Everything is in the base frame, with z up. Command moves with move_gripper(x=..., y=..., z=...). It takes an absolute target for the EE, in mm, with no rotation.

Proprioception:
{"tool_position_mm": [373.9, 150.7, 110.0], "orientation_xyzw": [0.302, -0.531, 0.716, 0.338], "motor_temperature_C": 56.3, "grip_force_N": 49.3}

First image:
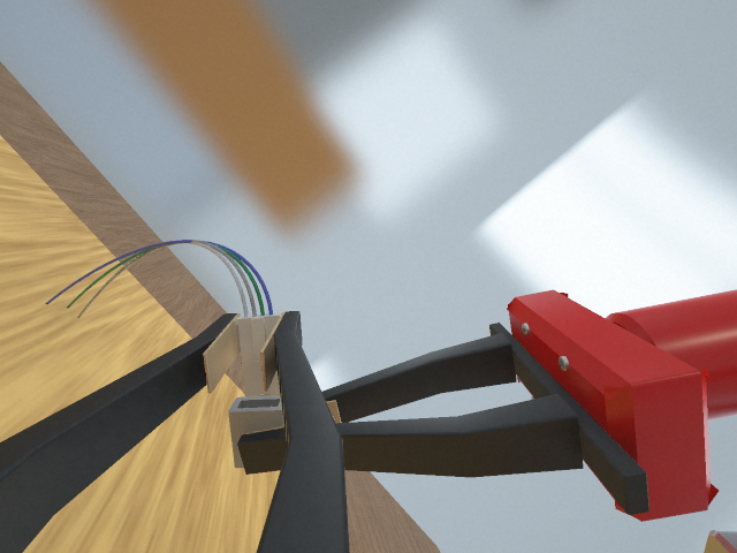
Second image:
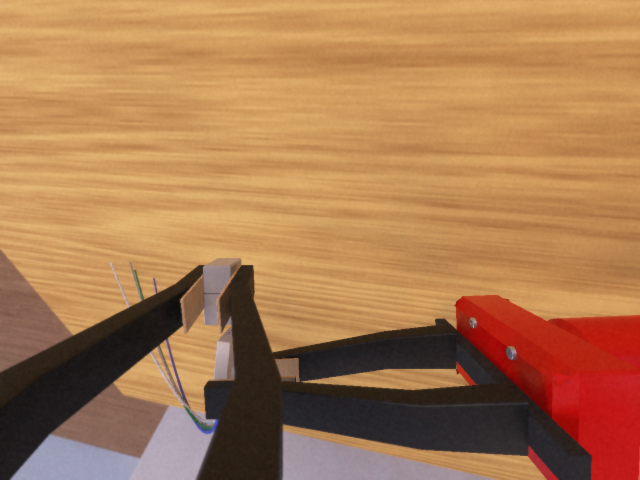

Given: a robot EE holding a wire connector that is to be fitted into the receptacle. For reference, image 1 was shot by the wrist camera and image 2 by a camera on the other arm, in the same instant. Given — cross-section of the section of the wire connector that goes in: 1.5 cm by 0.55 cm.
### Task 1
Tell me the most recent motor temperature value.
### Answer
56.3 C

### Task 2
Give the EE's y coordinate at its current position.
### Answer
150.7 mm
